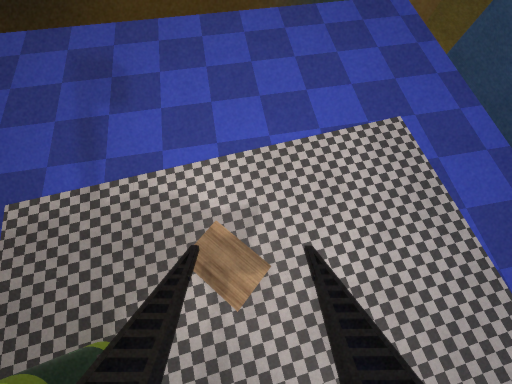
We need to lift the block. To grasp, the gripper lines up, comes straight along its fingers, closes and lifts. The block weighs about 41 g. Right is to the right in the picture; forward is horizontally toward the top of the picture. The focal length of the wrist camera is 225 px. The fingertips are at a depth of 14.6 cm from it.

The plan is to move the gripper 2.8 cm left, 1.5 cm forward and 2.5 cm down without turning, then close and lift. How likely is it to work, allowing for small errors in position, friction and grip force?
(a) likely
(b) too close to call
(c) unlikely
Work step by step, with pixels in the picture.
Open fingertips: [172, 232] and [260, 232]
Their height above the table: 3.0 cm
Way in: clear.
The fingers overlap it by 0.7 cm from their tips.
They meet a corner or a slope.
That's too steep for friction to hold.
Answer: c

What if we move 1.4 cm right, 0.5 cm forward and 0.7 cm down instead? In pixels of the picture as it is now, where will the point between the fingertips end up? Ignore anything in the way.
[272, 242]

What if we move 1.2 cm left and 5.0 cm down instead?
[238, 255]

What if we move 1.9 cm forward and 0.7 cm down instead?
[252, 220]

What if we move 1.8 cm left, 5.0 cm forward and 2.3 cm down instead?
[230, 189]

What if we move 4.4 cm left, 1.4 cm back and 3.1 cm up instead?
[162, 266]

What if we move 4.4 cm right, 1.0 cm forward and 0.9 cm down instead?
[314, 234]

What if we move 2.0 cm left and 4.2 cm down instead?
[227, 254]
